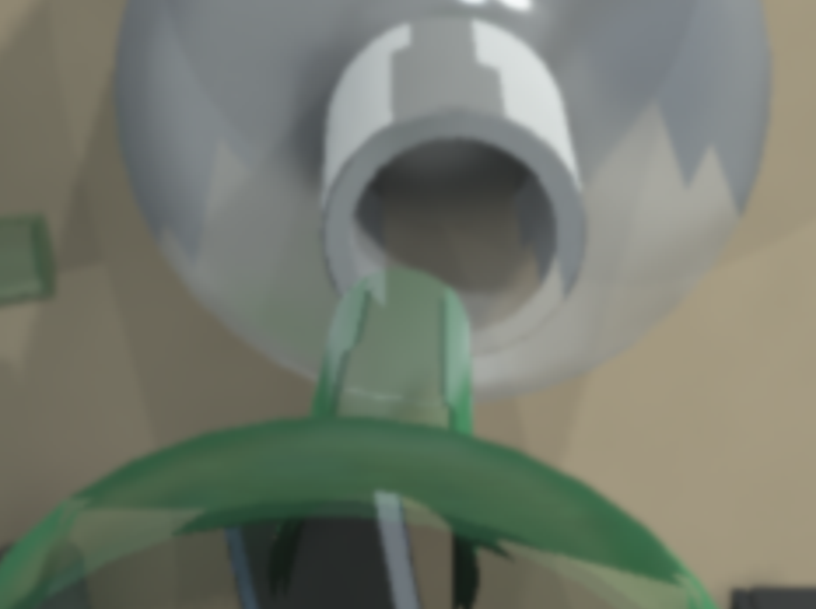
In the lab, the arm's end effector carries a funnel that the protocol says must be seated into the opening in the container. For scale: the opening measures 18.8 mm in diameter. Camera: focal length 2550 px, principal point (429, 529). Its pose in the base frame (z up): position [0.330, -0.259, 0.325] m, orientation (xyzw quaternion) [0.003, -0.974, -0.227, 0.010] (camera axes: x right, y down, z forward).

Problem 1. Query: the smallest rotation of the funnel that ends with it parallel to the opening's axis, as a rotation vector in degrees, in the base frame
[0, -3, 0]

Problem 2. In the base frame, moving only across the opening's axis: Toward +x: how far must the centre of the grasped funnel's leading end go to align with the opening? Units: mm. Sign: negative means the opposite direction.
-5

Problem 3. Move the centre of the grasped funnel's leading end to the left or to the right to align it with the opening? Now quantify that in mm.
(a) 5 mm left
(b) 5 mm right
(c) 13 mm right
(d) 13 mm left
b

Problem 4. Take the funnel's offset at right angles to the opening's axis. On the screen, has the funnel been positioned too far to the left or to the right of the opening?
It has been positioned too far to the left.

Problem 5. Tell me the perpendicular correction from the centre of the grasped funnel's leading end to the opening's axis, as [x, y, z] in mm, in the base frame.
[-5.1, 3.3, 0.0]

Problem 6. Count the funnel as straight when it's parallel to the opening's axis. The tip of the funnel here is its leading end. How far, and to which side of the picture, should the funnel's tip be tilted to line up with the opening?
3° to the left

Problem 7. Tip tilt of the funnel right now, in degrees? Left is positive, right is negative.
-3°

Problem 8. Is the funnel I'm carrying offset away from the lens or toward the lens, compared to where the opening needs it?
It's offset toward the lens.

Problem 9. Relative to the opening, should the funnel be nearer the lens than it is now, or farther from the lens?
Farther

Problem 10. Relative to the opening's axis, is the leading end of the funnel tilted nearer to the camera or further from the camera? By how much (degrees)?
1° further

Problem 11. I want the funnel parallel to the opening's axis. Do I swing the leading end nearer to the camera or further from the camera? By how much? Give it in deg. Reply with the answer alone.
1° nearer

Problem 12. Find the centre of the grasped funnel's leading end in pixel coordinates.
(400, 332)

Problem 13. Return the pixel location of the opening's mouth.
(454, 237)

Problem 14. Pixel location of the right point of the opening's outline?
(557, 231)

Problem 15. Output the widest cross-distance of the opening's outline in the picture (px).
207

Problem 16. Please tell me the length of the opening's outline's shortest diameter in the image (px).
194

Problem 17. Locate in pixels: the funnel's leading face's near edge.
(397, 268)

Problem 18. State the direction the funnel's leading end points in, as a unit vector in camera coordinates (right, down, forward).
[0.03, -0.43, 0.90]

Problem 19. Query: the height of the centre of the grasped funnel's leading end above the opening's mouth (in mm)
32

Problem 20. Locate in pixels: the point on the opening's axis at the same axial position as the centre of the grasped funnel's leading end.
(464, 371)

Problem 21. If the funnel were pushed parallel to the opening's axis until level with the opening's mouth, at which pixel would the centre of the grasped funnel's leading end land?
(398, 202)

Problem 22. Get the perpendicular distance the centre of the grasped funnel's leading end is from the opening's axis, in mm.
6
